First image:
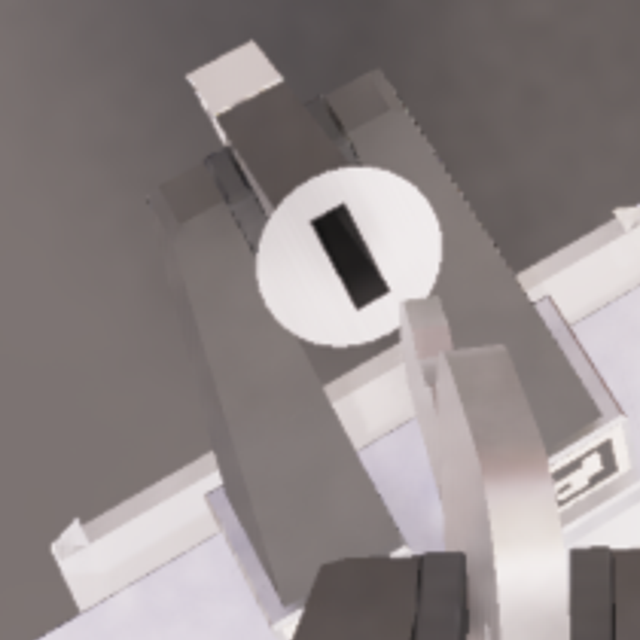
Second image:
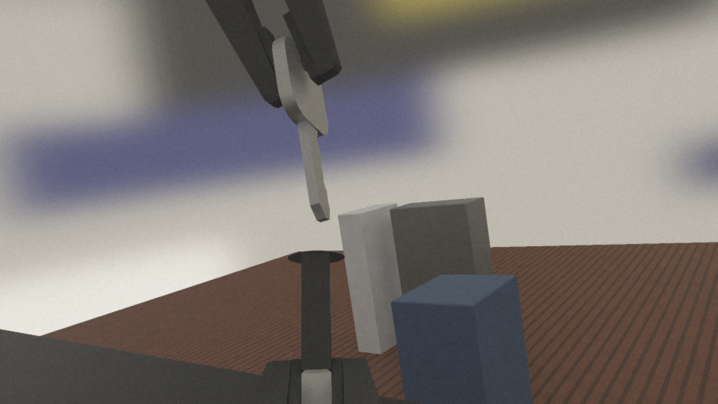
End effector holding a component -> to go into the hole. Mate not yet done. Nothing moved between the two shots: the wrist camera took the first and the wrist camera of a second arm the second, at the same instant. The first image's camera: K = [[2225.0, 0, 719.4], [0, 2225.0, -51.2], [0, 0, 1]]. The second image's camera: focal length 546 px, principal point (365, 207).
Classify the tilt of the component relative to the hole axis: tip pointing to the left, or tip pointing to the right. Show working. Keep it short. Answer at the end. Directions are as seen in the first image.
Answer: Tip at (417, 314)
30 mm back along its center line: (483, 528)
If it were straight, that would be at (549, 494)
The difference has a component of 66.1 px to the left
At about 16.73 px/mm, that's 66.1 / 16.73 = 4.0 mm
Its tail end leans asin(4.0 / 30) = 8° that way, so its tip points to the right
=> right
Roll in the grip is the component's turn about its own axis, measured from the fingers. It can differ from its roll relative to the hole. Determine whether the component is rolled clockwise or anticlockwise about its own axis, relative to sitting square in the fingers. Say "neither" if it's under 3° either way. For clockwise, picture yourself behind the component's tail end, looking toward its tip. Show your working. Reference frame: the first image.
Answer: Across its tip, its midline runs from (399, 317) to (434, 312)
Square in the fingers, that would run from (399, 316) to (434, 312)
So it's rolled about 1° anticlockwise
=> neither
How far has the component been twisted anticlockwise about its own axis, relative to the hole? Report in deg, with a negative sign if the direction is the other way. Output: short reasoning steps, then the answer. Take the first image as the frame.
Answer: Across its tip, its midline runs from (399, 317) to (434, 312)
Matched to the hole, that would run from (401, 322) to (433, 306)
So it's rolled about 22° clockwise
=> -22
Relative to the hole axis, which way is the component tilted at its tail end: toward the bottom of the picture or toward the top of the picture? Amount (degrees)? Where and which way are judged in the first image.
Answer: 3° down
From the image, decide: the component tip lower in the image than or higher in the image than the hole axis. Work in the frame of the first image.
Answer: lower
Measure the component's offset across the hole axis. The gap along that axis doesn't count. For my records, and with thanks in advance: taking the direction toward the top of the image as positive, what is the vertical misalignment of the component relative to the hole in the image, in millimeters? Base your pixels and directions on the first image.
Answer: -1.8 mm
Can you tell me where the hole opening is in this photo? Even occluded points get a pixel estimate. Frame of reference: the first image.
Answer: (350, 256)
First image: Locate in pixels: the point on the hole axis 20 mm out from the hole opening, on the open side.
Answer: (420, 356)
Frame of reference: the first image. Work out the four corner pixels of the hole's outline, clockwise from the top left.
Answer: (308, 221), (344, 200), (391, 291), (356, 312)
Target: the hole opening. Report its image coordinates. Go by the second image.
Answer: (316, 257)
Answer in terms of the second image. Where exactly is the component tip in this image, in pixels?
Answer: (323, 220)
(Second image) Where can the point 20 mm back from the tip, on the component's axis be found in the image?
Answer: (310, 145)
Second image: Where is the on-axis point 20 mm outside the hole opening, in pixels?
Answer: (315, 179)
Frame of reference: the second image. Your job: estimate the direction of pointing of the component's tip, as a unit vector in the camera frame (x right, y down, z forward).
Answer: [0.18, 0.93, -0.32]
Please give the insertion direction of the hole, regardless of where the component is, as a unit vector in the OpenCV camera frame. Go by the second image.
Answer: [0.04, 0.95, -0.32]
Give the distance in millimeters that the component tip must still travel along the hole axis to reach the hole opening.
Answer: 8.6 mm
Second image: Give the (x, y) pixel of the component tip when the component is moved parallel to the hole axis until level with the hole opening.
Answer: (323, 254)
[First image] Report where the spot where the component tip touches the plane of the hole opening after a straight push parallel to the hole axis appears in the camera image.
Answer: (387, 274)
